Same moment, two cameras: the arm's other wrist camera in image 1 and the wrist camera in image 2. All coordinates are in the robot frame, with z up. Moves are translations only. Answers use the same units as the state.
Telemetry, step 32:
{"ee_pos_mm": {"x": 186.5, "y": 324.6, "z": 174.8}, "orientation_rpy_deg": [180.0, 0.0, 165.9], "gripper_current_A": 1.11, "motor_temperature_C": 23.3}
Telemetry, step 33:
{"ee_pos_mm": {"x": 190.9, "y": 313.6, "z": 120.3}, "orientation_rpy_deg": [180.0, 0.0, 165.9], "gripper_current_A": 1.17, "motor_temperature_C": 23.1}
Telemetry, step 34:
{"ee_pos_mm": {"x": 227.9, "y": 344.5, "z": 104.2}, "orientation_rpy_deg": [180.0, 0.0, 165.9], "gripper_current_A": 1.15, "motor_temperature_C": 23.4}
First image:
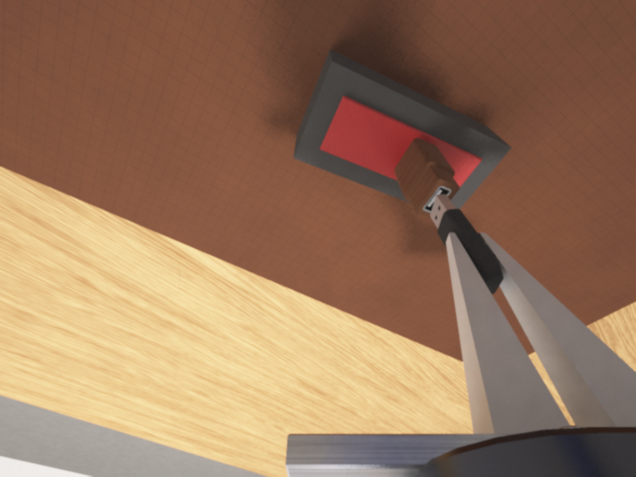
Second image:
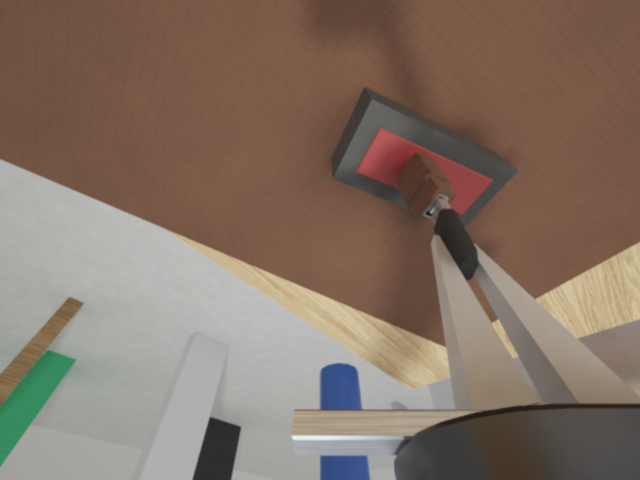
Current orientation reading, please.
[180.0, 0.0, 165.9]

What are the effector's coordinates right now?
{"x": 227.9, "y": 344.5, "z": 104.2}

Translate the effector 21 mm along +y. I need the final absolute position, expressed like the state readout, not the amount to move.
{"x": 227.9, "y": 365.5, "z": 104.2}

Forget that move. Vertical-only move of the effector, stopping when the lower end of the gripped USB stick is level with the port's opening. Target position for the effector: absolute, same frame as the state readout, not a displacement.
{"x": 227.9, "y": 344.5, "z": 101.2}
